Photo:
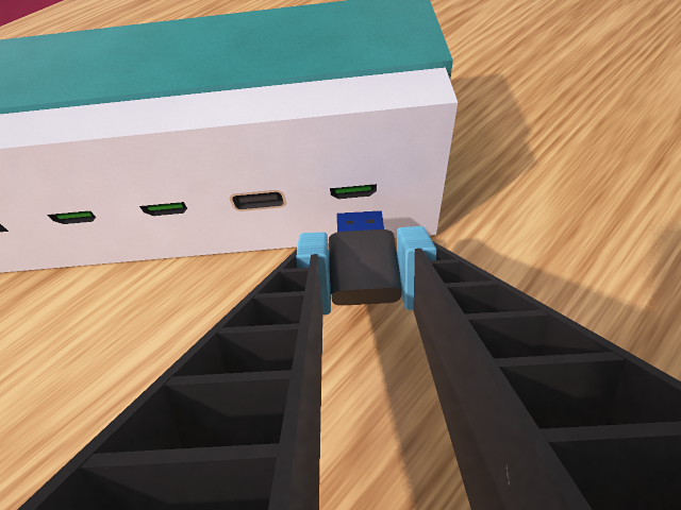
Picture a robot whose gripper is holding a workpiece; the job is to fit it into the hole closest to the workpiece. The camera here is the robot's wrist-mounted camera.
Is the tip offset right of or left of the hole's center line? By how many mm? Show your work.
Tip at (359, 216), hole at (353, 192)
Gap along the axis ≈ 7.4 mm
Pushed straight in, it lands at (357, 199)
Its miss has a component of 3.3 px right
Scale that way ≈ 3.12 px/mm
Offset = 3.3 / 3.12 = 1.1 mm
Answer: 1.1 mm right
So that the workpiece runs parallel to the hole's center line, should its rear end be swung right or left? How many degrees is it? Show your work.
Tip at (359, 216)
20 mm back along its center line: (363, 268)
If it were straight, that would be at (363, 268)
The difference has a component of 0.0 px left
At about 3.51 px/mm, that's 0.0 / 3.51 = 0.0 mm
Its rear end leans asin(0.0 / 20) = 0° that way
Answer: 0°
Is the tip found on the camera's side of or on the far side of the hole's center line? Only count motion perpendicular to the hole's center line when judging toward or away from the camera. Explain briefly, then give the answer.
Tip at (359, 216), hole at (353, 192)
Gap along the axis ≈ 7.4 mm
Pushed straight in, it lands at (357, 199)
Its miss has a component of 7.3 px away from the camera
Scale that way ≈ 2.18 px/mm
Offset = 7.3 / 2.18 = 3.3 mm
Answer: far side
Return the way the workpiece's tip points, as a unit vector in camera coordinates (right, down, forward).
[-0.04, -0.81, 0.59]
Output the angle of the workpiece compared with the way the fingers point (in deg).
30
